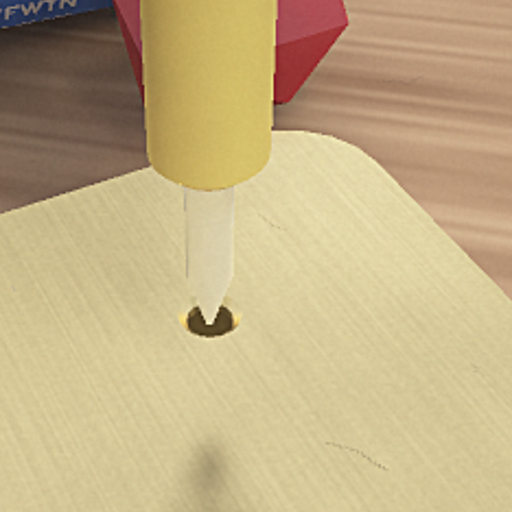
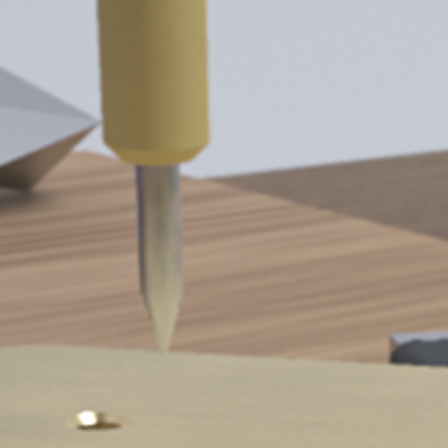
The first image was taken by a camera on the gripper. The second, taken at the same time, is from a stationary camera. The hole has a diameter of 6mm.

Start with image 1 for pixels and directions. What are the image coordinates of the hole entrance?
(209, 314)
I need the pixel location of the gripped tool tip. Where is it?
(209, 322)
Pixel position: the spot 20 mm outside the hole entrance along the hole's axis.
(209, 192)
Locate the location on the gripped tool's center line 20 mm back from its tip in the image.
(208, 186)
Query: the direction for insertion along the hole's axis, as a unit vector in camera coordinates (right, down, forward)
[0.05, 0.71, 0.70]
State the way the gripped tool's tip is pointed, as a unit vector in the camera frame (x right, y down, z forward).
[0.05, 0.71, 0.70]
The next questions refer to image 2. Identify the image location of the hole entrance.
(98, 421)
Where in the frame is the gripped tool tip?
(163, 353)
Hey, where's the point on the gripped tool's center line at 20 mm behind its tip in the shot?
(157, 183)
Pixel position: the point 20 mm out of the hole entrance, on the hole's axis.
(90, 260)
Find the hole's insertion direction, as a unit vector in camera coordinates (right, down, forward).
[-0.01, 0.93, 0.36]
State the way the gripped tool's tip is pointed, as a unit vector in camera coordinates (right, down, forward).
[-0.02, 0.93, 0.36]
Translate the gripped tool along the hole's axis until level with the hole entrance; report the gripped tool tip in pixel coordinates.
(166, 438)
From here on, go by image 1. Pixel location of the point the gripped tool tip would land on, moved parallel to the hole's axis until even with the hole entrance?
(209, 383)
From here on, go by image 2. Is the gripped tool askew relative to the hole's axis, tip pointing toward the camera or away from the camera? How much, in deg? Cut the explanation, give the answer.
0°
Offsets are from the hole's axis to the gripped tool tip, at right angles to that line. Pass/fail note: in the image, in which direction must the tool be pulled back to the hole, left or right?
Left
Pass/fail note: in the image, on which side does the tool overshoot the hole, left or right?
Right
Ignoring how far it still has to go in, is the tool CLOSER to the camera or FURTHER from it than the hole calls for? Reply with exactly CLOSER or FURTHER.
CLOSER
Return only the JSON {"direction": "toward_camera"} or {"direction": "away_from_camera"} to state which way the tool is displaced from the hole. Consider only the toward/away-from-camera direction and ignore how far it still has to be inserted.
{"direction": "toward_camera"}
